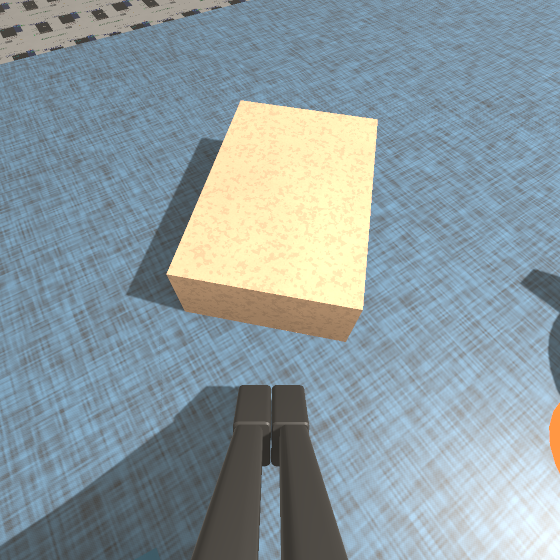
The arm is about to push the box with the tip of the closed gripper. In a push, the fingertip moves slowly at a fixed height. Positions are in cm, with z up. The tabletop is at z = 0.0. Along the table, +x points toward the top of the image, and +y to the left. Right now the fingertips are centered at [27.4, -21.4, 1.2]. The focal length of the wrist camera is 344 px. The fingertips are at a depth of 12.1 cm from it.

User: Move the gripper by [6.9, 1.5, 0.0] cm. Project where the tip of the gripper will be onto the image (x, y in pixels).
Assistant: [239, 245]

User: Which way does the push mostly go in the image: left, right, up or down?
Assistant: up

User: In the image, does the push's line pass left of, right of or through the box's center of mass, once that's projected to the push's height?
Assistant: Left of it

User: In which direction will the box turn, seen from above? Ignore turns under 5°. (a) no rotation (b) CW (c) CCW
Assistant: b

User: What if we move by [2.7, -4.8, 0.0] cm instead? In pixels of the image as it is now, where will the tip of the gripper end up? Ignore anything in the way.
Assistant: [393, 333]

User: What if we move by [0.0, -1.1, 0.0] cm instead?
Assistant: [302, 404]

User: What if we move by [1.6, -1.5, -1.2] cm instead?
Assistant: [309, 368]

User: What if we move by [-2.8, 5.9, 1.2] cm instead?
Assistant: [56, 499]
